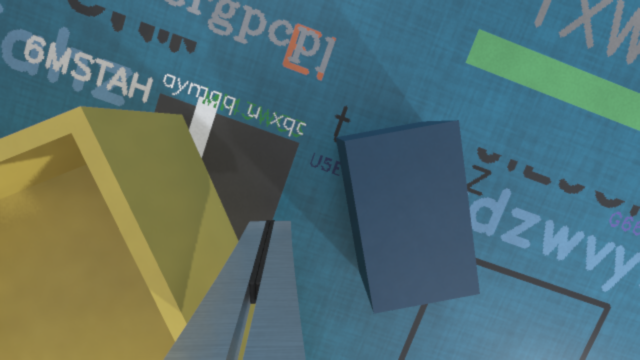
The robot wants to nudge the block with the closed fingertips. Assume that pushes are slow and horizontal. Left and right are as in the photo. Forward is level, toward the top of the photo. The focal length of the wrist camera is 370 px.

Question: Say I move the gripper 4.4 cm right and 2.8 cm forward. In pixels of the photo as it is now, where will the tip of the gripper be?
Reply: (402, 145)

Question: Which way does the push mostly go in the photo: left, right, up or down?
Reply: right

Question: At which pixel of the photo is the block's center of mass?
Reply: (400, 207)

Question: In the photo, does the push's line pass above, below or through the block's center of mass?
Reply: Above it

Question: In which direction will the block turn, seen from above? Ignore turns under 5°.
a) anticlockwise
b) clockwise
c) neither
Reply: b

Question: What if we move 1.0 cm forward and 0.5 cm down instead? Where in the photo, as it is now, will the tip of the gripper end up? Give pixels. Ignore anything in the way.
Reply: (271, 194)
